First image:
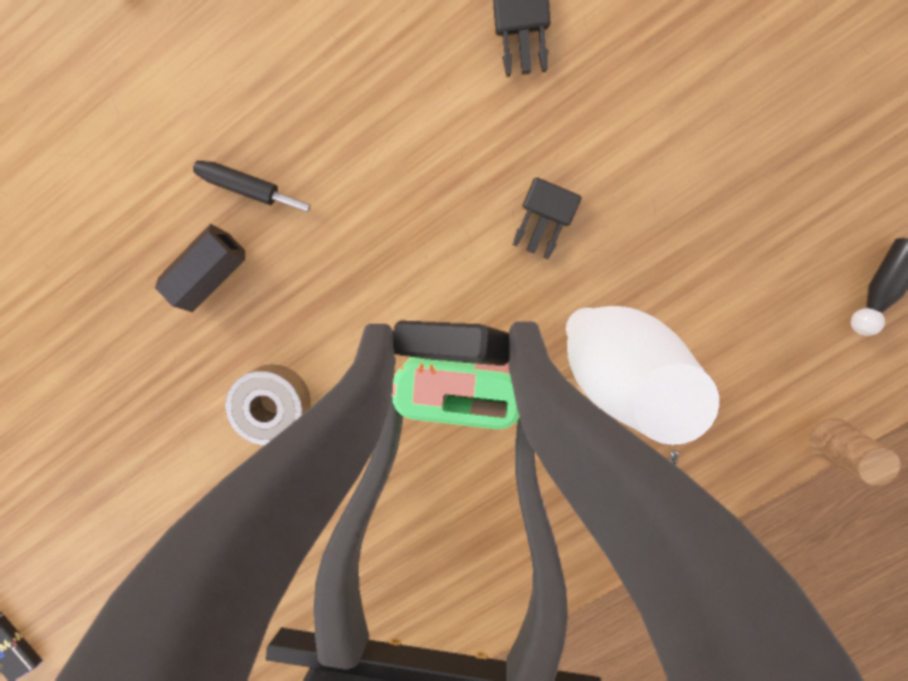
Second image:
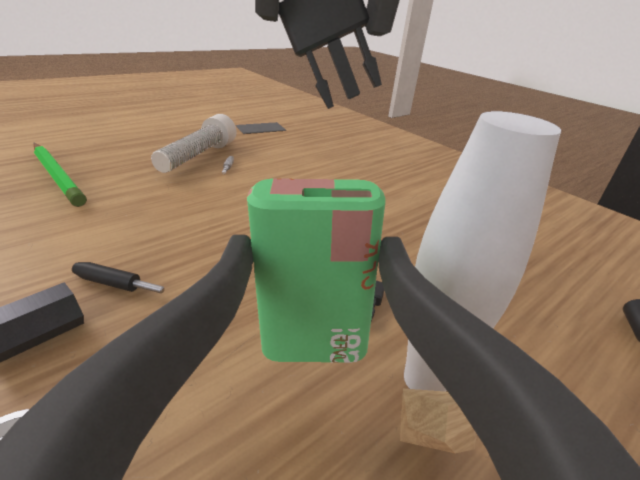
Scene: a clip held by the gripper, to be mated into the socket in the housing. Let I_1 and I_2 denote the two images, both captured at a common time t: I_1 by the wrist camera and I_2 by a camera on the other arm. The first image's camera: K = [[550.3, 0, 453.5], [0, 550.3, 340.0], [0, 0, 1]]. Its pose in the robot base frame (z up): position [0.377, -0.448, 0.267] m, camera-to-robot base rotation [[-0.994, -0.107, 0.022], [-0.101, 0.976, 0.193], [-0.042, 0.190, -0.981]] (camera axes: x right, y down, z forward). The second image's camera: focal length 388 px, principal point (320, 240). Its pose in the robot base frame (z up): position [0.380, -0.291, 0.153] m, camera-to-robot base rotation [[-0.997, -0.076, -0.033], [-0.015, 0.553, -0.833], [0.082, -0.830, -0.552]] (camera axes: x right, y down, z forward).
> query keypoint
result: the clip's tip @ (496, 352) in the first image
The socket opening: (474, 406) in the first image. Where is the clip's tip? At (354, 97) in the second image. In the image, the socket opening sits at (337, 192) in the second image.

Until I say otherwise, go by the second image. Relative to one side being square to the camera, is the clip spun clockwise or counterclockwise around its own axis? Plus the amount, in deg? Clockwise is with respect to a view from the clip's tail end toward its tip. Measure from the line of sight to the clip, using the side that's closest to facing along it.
counterclockwise, 6 degrees
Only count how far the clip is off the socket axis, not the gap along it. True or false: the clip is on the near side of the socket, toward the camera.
False
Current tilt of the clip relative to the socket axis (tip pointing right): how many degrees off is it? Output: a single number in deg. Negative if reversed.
25
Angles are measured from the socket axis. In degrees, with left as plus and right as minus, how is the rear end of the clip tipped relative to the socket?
+25°
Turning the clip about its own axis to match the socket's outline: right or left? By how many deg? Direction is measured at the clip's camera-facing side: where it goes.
left, 3 degrees
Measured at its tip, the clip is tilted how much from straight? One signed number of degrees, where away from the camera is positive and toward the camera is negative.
-12°
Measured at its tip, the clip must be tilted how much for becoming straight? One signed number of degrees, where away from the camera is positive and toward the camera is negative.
+12°
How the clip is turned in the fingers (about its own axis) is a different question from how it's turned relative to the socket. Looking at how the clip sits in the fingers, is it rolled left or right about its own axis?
left
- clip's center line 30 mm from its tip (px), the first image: (440, 340)
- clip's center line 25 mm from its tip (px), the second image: (322, 14)
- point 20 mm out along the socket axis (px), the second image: (340, 125)
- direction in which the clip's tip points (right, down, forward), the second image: [0.40, 0.87, 0.30]
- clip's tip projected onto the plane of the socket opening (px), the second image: (350, 164)
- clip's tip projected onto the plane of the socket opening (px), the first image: (498, 338)
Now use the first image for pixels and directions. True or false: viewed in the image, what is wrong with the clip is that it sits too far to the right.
True
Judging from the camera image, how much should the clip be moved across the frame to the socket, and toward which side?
7.3 mm toward the left
